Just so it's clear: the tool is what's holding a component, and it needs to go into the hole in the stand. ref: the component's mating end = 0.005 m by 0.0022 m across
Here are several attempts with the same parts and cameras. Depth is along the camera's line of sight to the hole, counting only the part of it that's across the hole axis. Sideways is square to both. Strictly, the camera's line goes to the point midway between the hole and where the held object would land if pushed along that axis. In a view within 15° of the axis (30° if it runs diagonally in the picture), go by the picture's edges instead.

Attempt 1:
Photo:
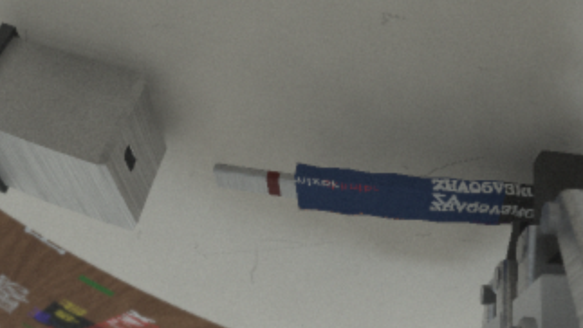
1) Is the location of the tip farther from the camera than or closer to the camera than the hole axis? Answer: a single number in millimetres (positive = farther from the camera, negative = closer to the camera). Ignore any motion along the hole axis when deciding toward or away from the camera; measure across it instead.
0.8

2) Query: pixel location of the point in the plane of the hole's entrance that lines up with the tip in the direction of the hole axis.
(133, 152)

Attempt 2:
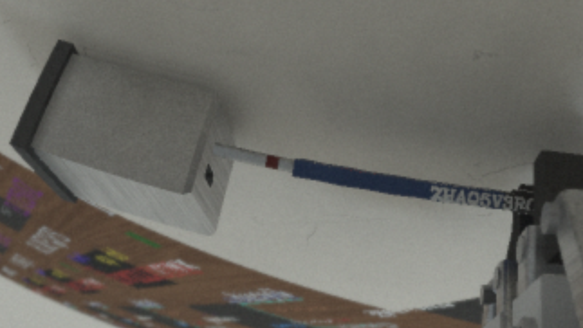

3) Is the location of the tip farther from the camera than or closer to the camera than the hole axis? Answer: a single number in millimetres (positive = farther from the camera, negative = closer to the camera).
-4.8

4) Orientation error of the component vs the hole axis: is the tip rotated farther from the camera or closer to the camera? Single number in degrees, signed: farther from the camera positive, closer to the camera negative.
0.0

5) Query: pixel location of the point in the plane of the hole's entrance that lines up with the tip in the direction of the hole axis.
(206, 146)

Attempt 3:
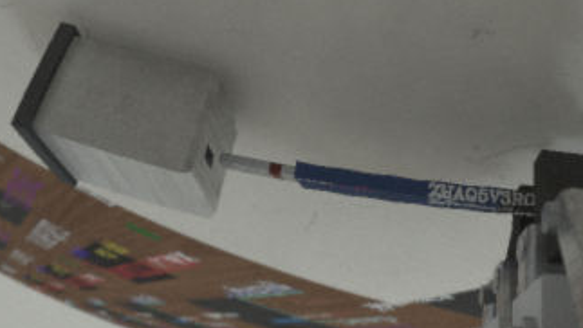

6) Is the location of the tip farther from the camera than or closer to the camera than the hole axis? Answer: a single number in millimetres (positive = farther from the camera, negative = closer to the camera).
-0.2

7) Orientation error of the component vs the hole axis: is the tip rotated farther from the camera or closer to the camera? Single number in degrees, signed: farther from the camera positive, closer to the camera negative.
4.0

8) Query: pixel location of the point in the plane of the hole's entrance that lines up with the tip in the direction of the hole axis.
(209, 157)

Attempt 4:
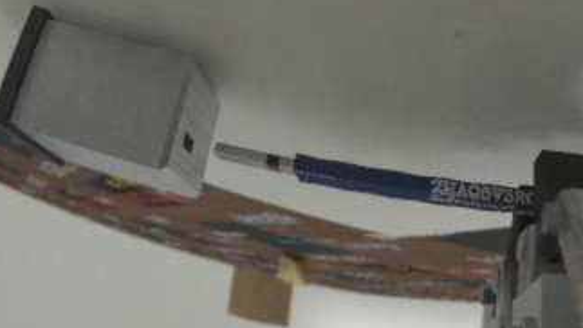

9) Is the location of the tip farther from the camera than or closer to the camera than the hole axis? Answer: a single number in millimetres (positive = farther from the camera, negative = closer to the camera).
-0.2

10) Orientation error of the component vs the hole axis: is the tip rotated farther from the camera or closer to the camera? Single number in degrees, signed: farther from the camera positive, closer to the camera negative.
0.2

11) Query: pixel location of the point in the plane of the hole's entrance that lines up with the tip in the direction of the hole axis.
(188, 143)

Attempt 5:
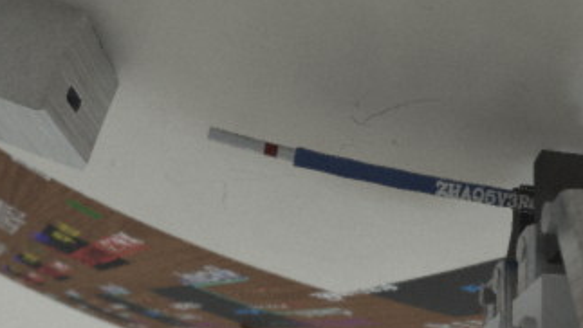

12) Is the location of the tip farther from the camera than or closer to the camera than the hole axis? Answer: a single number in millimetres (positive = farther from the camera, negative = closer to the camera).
1.1

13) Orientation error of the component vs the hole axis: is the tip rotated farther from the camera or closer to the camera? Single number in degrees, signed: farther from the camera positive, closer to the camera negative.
-5.6

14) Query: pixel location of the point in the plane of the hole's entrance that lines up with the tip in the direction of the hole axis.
(77, 97)
